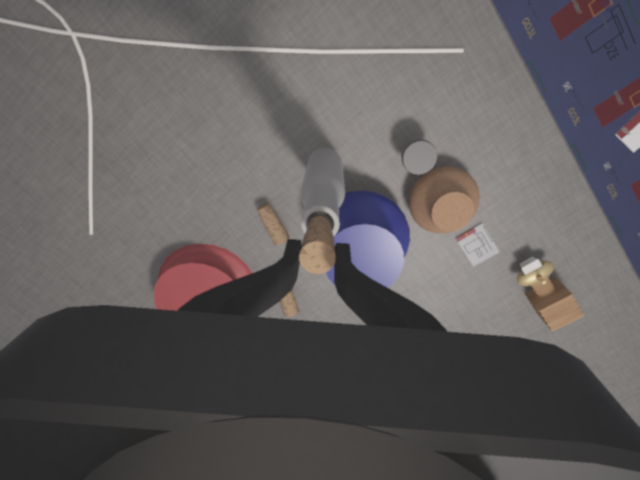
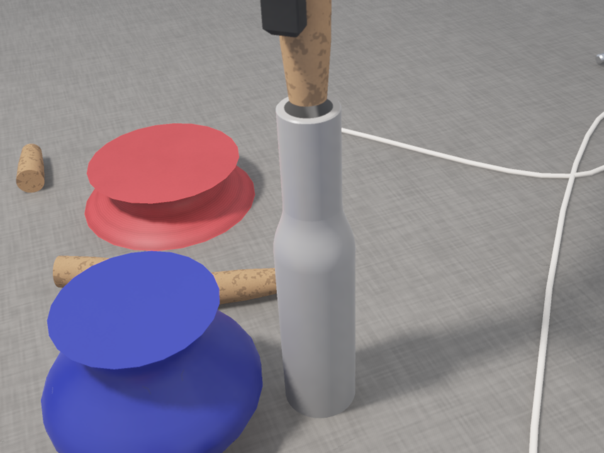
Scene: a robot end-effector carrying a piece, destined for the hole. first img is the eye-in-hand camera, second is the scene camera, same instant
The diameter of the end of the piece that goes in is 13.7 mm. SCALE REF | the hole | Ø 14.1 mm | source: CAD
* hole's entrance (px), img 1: [320, 224]
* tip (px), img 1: [319, 226]
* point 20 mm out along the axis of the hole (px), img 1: [318, 241]
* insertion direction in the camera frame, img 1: [0.03, -0.41, 0.91]
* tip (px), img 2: [307, 97]
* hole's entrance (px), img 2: [308, 106]
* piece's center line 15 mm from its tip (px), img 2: [305, 47]
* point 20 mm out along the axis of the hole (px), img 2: [305, 39]
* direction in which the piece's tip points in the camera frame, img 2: [0.04, 0.80, 0.60]
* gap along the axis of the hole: 0.0029 m
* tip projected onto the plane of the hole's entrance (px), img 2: [308, 106]
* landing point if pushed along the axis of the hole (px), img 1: [320, 224]

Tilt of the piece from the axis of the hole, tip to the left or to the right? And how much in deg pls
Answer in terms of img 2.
0°
